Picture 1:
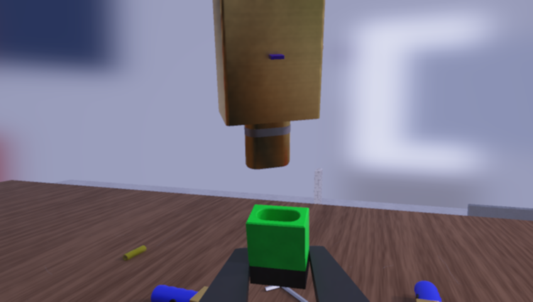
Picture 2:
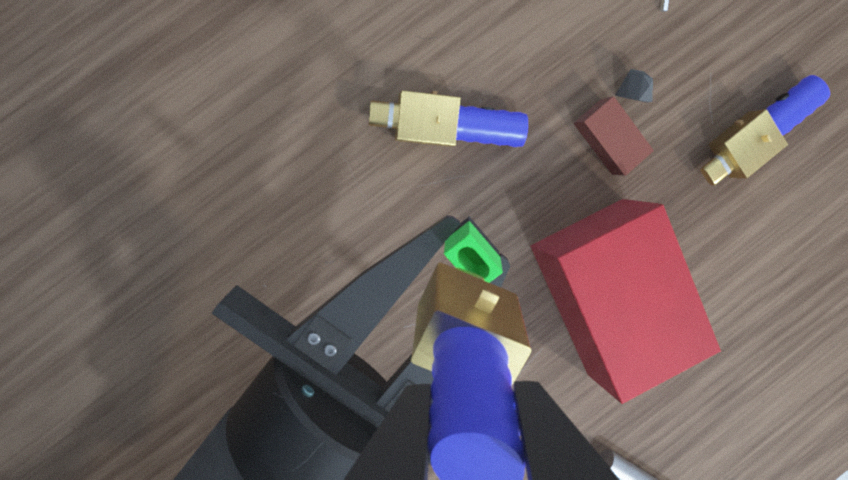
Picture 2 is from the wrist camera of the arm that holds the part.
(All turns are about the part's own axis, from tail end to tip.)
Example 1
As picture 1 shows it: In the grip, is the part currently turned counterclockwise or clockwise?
Clockwise
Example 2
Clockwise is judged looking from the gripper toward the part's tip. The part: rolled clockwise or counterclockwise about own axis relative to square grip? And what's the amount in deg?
Clockwise, 27 degrees
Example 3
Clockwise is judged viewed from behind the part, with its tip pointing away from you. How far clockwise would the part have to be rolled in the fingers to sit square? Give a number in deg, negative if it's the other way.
-27
